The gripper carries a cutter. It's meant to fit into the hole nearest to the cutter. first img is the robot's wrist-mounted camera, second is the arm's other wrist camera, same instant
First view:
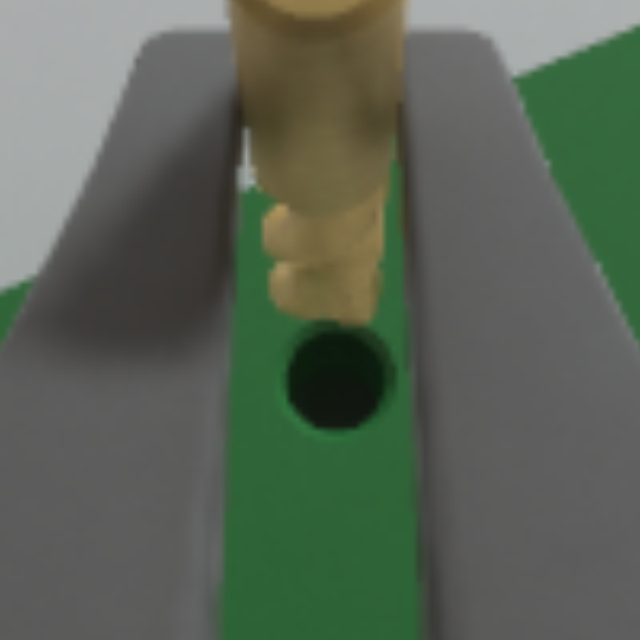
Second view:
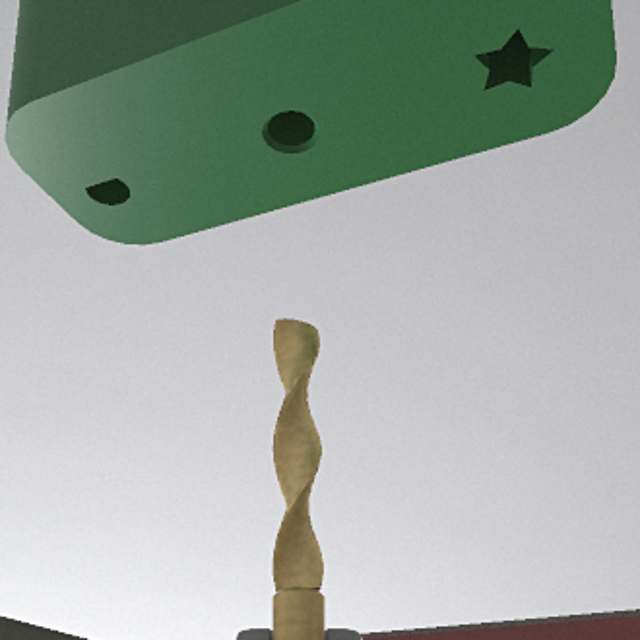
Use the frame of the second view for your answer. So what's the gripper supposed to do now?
Swing the cutter's rear end 2° farther from the camera, pivoting on its leading end. Shift the cutter 0.8 mm left and 0.5 mm farther from the camera. Then push it straight in.
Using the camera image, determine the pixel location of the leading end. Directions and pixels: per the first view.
(324, 290)
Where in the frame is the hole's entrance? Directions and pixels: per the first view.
(335, 379)
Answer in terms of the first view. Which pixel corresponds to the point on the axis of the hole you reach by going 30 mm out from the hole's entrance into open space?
(337, 300)
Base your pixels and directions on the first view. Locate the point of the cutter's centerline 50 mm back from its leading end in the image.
(320, 108)
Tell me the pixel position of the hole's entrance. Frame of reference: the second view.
(291, 132)
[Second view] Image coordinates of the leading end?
(296, 326)
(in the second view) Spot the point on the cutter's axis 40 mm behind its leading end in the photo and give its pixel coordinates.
(298, 580)
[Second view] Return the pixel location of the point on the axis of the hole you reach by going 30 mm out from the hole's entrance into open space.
(291, 294)
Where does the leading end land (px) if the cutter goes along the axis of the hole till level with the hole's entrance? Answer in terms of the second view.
(296, 130)
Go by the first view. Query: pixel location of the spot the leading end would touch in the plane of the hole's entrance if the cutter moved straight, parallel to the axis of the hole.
(325, 386)
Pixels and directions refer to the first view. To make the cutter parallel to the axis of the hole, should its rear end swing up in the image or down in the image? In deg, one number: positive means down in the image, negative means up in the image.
-2
